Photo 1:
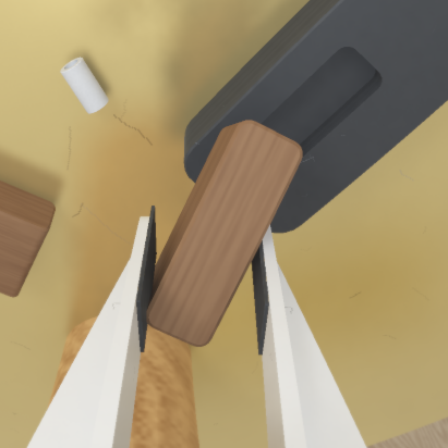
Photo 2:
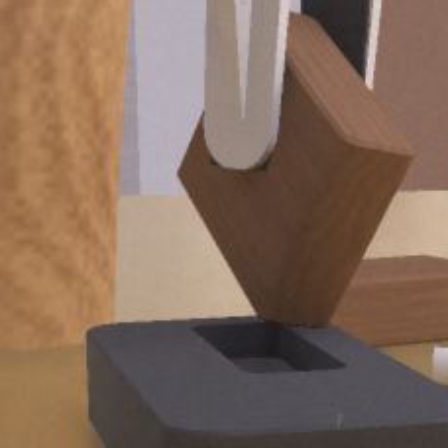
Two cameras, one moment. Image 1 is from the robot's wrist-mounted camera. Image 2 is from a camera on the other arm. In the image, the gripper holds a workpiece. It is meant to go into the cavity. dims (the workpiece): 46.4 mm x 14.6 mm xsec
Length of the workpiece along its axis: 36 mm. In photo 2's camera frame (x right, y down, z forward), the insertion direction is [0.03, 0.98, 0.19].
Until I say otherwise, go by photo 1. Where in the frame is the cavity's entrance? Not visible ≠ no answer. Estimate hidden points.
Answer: [301, 123]
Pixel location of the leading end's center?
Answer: [210, 215]
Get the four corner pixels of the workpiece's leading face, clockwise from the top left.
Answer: [226, 126], [271, 148], [195, 301], [150, 280]
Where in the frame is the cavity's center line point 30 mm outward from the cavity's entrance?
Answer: [322, 192]
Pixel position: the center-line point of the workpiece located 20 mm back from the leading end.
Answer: [217, 226]
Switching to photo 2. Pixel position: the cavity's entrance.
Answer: [263, 345]
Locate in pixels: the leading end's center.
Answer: [248, 248]
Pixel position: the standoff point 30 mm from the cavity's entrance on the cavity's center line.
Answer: [260, 155]
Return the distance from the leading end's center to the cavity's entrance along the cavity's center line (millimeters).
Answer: 12.2 mm
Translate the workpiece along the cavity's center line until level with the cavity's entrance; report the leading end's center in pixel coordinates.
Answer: [249, 316]
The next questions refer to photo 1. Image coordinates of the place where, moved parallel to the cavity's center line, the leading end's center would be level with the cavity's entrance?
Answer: [209, 187]
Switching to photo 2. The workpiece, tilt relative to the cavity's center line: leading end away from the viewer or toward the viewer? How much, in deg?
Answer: Away, 23°
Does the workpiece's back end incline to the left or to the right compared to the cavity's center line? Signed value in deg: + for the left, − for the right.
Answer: -23
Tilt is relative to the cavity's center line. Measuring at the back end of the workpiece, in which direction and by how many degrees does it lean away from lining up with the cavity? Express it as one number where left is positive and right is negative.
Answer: -23°
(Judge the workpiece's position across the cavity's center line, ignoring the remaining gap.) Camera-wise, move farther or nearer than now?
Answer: Nearer
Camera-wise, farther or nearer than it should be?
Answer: Farther
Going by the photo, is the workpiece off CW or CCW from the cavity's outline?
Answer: It's off 13° CCW.
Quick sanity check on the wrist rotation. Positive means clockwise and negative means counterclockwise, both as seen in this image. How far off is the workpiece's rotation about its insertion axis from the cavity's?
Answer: -13°
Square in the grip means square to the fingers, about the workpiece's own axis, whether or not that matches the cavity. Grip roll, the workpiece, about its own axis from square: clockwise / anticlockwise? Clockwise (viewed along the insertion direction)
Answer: Clockwise
